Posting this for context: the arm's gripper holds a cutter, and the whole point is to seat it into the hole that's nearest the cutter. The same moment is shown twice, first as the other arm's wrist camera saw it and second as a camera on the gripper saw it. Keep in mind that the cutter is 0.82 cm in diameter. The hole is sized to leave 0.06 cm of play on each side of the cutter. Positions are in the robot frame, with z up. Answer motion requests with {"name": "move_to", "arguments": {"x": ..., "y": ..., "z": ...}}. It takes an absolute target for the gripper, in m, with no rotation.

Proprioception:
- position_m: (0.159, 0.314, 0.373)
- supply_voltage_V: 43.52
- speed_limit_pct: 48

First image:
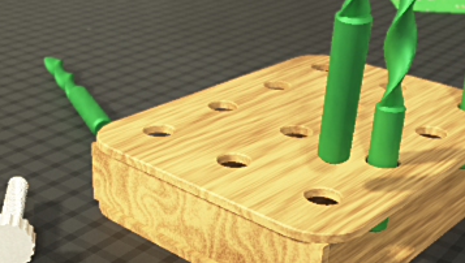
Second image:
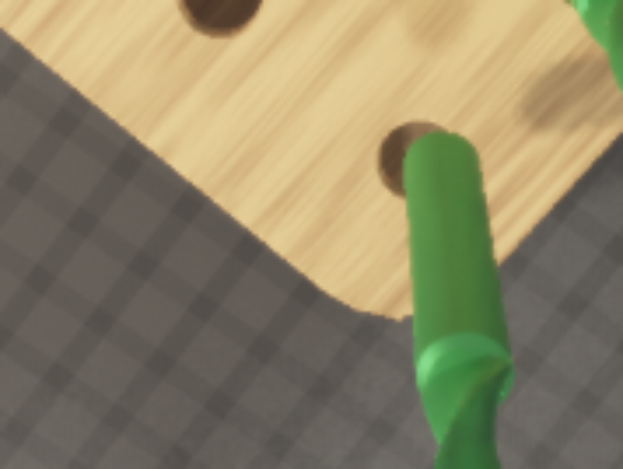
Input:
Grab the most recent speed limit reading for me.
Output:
48%
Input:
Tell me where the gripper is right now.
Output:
(0.159, 0.314, 0.373)
